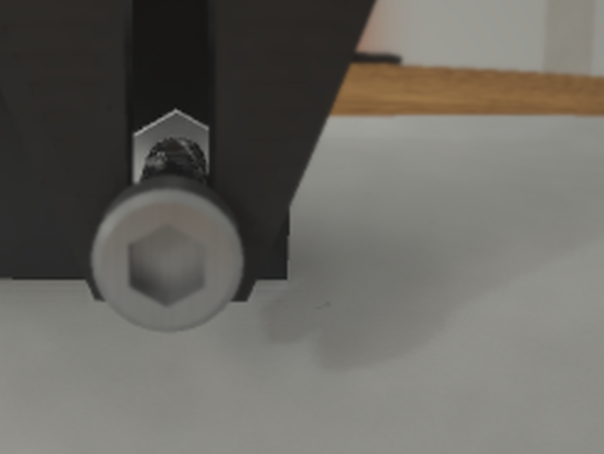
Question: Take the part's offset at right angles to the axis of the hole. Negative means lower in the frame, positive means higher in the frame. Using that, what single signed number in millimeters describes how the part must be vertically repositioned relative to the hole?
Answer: -3.0 mm

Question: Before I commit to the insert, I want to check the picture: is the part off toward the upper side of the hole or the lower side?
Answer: It's off toward the upper side in the picture.
